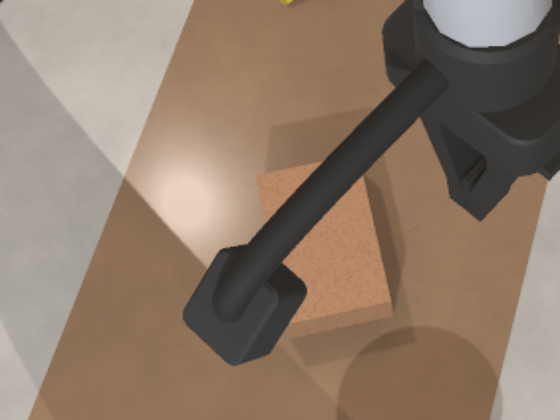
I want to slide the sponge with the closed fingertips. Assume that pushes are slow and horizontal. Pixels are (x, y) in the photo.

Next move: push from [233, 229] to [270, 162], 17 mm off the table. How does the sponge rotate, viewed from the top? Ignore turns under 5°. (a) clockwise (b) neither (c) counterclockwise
a

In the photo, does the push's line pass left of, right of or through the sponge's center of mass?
Left of it

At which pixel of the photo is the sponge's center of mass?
[324, 245]
